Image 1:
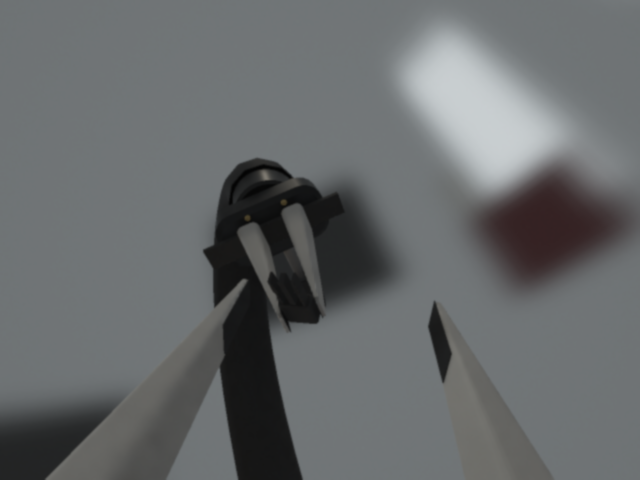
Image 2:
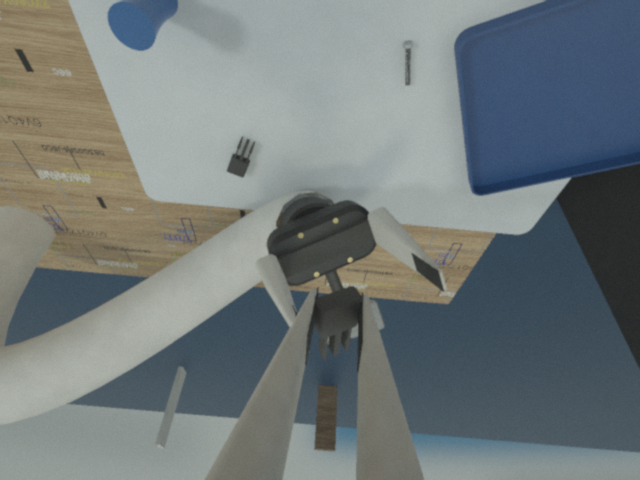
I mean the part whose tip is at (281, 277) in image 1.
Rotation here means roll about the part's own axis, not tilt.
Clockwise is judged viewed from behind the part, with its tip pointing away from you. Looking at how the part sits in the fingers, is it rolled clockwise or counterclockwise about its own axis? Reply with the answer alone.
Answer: counterclockwise
